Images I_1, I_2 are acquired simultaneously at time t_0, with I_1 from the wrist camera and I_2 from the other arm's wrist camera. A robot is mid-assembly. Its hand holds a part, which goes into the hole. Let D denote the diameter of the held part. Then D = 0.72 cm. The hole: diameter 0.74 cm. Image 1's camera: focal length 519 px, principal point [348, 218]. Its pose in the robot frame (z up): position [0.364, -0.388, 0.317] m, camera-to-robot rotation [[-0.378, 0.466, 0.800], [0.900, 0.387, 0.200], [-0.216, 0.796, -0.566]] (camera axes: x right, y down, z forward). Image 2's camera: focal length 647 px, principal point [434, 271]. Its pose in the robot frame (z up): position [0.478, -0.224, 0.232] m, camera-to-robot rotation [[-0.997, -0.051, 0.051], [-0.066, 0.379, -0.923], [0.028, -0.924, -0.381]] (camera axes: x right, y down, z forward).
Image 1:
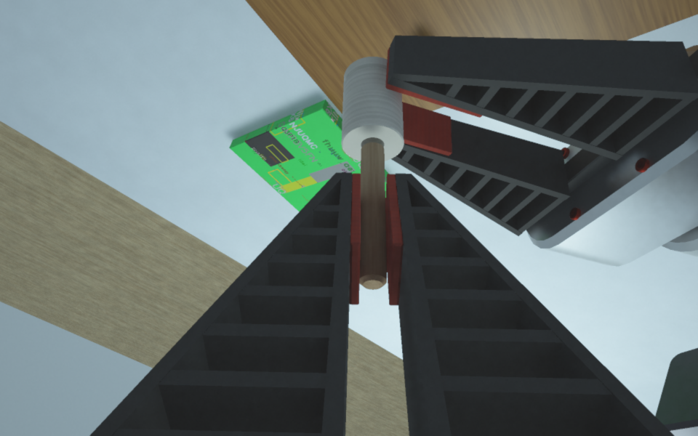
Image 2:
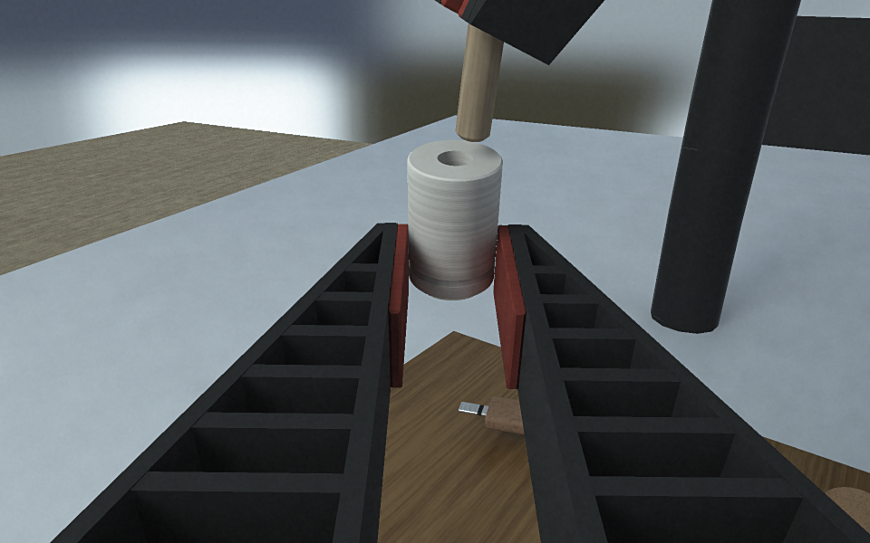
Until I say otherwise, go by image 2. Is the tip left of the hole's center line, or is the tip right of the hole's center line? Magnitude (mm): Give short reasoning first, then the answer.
Tip at [472, 137], hole at [455, 158]
Gap along the axis ≈ 4.1 mm
Pushed straight in, it lands at [471, 155]
Its miss has a component of 15.9 px right
Scale that way ≈ 4.8 px/mm
Offset = 15.9 / 4.8 = 3.3 mm
So: right, 3.3 mm
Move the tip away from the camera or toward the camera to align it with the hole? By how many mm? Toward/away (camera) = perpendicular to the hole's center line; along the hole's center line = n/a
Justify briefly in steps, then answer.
Image 2: tip at [472, 137], hole at [455, 158]
Image 1: tip at [372, 148], hole at [372, 144]
Let g be the gap along the axis, d the offset away from image 2's camera, and s the offset to the right in image 2
s ≈ 3.3 mm
In image 2 it looks 4.3 mm out along the axis: 0.91 g + 0.42 d - 0.01 s = 4.3
In image 1 it looks 0.0 mm across the axis (right is positive): -0.92 d + 0.4 s = 0.0
Solving: g = 4.1 mm, d = 1.4 mm
So: toward, 1.4 mm
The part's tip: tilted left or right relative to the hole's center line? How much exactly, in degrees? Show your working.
Tip at [472, 137]
10 mm back along its center line: [478, 89]
If it were straight, that would be at [474, 89]
The difference has a component of 4.1 px right
At about 5.08 px/mm, that's 4.1 / 5.08 = 0.8 mm
Its tail end leans asin(0.8 / 10) = 5° that way, so its tip points left
So: left, 5°
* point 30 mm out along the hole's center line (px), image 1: [372, 226]
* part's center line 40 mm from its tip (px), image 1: [372, 259]
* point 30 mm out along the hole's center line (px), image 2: [460, 5]
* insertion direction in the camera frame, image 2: [-0.01, 0.82, 0.57]
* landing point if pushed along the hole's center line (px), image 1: [372, 137]
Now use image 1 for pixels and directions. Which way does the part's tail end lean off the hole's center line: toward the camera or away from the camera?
toward
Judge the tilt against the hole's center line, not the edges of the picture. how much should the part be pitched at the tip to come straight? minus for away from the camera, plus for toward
+5°
